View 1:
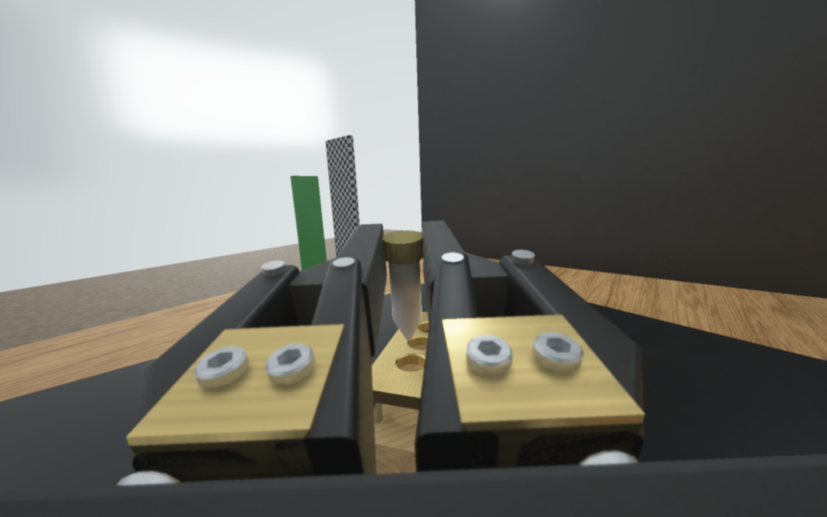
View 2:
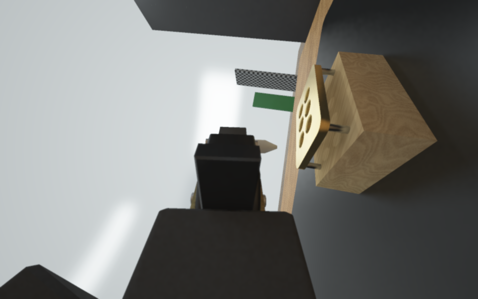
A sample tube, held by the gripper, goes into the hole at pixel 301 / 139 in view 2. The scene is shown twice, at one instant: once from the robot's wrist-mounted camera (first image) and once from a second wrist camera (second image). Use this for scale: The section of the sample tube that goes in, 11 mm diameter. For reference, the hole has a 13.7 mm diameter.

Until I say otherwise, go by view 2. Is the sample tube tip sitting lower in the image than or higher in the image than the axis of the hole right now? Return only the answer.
lower

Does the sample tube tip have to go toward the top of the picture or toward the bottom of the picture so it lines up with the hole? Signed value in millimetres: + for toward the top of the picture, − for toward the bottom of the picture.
9.2

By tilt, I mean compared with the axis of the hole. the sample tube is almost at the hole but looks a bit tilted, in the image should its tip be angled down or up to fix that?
its tip should be angled down.

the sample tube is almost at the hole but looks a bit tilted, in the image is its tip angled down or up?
its tip is angled up.

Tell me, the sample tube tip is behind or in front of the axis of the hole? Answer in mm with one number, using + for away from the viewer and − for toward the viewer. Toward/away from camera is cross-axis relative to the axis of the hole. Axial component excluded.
-13.4

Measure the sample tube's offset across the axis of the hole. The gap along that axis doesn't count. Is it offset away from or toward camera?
Toward
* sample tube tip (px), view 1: [408, 338]
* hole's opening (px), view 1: [411, 361]
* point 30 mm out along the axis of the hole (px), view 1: [409, 300]
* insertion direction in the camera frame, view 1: [0.04, 0.98, 0.22]
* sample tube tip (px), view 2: [276, 147]
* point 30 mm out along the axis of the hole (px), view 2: [266, 134]
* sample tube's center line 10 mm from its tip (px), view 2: [264, 146]
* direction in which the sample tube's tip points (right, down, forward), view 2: [1.00, 0.04, 0.03]
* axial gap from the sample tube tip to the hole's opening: 20.4 mm
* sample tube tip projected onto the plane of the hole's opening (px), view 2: [303, 151]
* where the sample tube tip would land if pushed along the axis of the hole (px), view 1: [410, 384]

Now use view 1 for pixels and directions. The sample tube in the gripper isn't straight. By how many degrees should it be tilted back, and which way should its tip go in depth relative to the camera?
11°, tip toward the camera

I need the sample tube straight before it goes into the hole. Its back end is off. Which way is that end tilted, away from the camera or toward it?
Toward the camera.
